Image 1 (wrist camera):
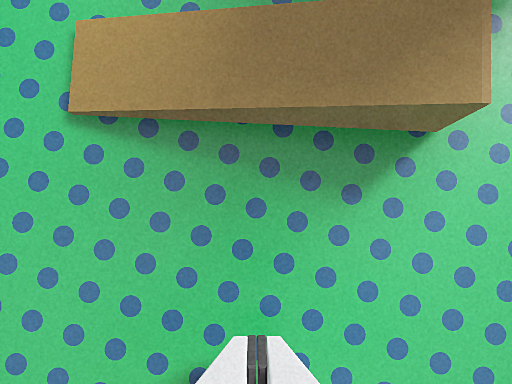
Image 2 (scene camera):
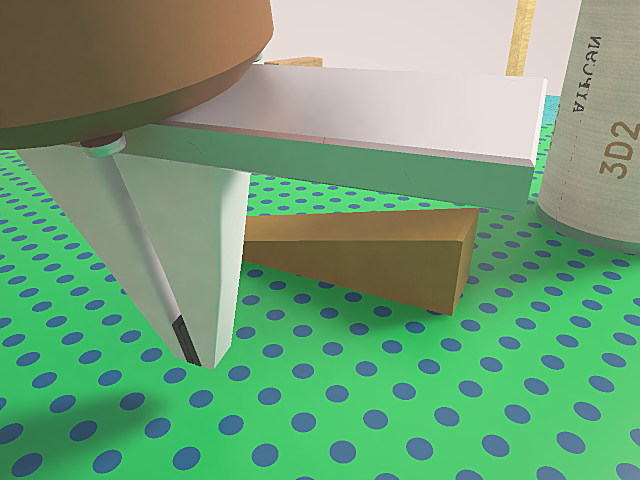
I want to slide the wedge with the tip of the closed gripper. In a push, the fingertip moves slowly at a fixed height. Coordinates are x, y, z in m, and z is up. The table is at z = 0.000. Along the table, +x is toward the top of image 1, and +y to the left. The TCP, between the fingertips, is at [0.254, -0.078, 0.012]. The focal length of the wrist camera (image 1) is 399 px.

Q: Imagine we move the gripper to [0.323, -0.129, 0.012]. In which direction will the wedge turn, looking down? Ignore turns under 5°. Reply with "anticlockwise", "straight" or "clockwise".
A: anticlockwise

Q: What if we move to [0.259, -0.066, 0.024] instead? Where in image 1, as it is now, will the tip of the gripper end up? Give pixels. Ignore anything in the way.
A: [200, 343]

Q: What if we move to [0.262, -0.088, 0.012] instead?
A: [297, 317]
